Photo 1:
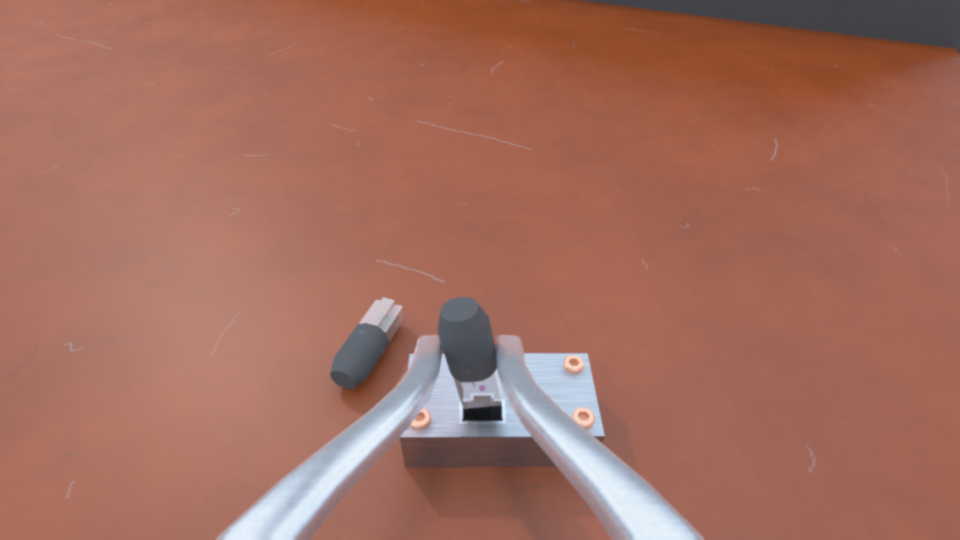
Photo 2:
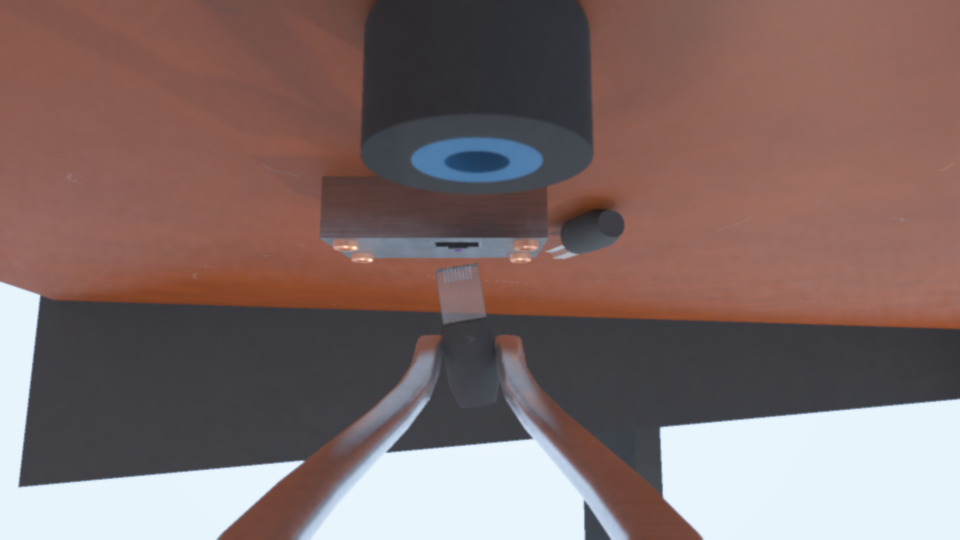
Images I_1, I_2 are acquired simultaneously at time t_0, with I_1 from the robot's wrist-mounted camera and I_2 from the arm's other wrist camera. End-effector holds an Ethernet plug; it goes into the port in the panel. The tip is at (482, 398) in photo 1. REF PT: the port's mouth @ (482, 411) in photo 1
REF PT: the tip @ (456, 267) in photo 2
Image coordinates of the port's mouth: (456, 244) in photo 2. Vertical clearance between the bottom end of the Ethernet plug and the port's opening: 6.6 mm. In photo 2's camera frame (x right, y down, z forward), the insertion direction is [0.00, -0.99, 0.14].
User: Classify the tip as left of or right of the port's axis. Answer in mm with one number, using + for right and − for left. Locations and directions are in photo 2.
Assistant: 0

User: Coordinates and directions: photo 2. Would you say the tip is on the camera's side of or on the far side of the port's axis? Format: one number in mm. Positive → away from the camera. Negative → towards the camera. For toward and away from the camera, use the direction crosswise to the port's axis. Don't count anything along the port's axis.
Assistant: 0

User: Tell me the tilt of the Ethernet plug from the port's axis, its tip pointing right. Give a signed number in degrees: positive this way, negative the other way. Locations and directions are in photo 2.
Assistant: -9

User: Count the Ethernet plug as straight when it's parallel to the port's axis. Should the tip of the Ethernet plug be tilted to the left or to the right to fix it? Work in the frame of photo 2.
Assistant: The tip should be tilted to the right.

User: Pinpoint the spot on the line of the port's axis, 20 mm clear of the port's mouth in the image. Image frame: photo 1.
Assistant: (482, 368)

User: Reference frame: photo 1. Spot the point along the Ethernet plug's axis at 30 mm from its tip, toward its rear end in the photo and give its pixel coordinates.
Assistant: (464, 328)

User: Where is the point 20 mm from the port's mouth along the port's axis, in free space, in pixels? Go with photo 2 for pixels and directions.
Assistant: (456, 316)

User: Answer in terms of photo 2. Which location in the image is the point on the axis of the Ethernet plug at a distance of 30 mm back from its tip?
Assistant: (474, 377)

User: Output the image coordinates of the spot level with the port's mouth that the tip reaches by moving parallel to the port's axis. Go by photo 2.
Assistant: (456, 244)

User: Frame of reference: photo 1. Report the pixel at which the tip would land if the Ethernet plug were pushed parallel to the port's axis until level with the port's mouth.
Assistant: (482, 411)
